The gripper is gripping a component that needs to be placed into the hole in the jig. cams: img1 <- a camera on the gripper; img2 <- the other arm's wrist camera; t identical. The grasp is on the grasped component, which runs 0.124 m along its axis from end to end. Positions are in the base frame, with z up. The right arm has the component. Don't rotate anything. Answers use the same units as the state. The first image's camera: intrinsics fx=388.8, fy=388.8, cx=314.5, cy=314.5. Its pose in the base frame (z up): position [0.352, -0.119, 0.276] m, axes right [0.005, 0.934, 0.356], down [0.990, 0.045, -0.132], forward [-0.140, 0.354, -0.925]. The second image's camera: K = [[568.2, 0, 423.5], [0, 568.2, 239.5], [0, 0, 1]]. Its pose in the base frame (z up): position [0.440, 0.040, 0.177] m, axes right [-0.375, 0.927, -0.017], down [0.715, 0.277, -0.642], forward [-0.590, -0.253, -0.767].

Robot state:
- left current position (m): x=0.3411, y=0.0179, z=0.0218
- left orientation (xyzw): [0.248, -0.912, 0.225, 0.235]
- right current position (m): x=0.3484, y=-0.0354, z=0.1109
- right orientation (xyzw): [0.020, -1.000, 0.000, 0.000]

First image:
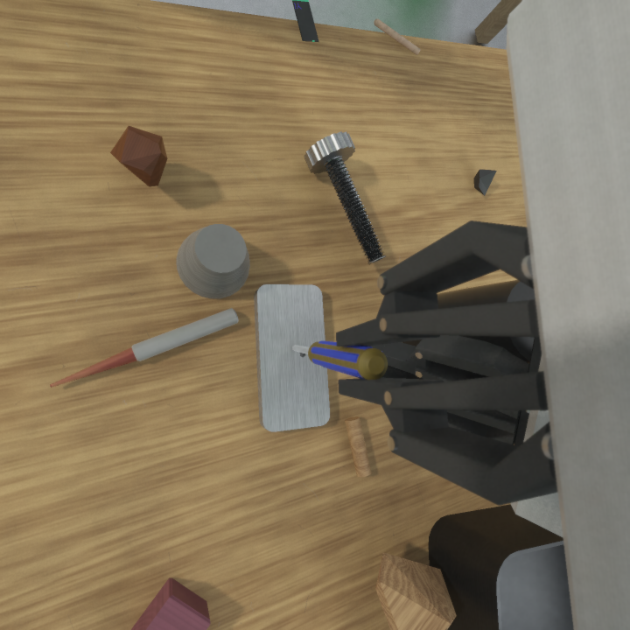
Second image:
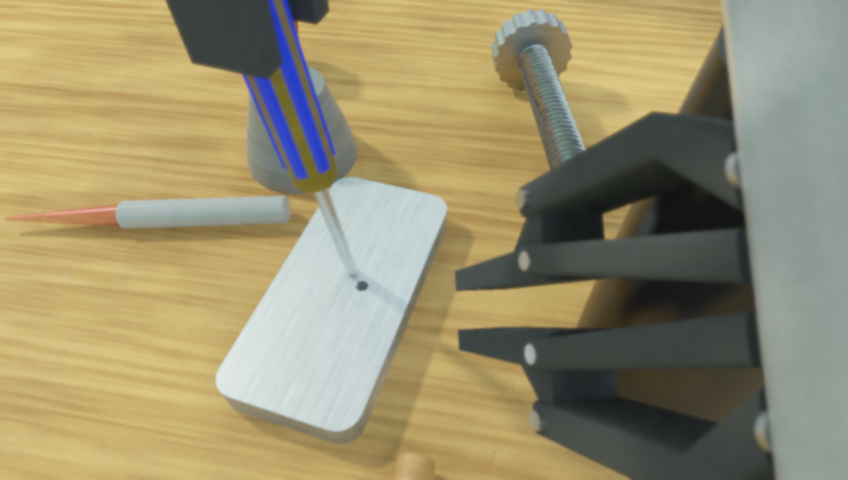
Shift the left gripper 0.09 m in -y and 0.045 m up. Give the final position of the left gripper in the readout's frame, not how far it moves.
x=0.3411, y=-0.0721, z=0.0668
